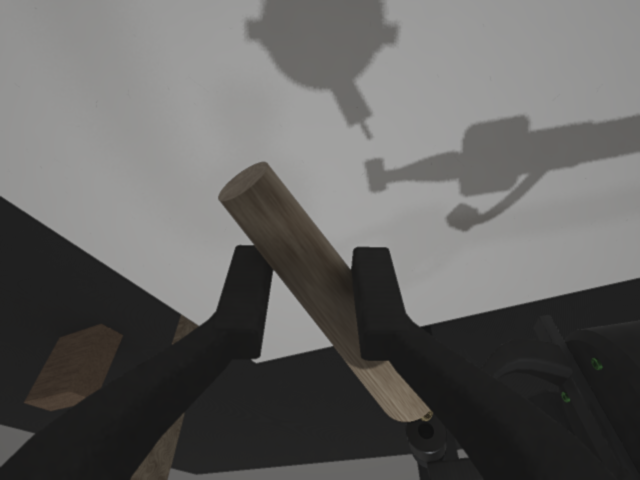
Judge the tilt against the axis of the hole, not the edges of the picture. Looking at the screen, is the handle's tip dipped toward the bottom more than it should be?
Yes

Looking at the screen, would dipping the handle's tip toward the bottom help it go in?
No

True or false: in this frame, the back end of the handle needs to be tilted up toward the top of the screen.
False

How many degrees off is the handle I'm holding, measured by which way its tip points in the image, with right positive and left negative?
16°

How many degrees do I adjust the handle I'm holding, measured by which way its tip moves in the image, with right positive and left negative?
-16°

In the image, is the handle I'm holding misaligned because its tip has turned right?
Yes

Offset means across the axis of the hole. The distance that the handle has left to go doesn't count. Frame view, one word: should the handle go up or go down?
down

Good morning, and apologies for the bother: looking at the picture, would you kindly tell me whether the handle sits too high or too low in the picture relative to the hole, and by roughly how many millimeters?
Too high, by 1 mm

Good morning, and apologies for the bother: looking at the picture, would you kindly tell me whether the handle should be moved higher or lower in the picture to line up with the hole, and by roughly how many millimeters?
Lower, by 1 mm
